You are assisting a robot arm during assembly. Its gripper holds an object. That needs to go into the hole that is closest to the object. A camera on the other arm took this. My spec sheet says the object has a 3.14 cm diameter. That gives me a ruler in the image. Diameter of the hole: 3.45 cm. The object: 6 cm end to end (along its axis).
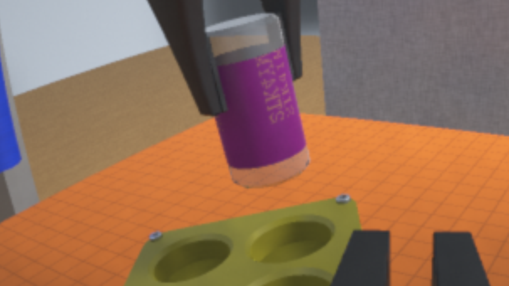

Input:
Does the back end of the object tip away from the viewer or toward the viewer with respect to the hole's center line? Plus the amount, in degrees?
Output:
0°
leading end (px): (271, 172)
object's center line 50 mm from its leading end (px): (240, 47)
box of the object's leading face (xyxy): [238, 158, 305, 188]
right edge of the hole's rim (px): (329, 226)
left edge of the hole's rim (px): (248, 248)
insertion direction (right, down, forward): [0.16, 0.89, 0.43]
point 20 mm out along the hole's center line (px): (277, 193)
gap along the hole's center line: 28 mm
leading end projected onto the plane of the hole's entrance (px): (288, 235)
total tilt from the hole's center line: 0°
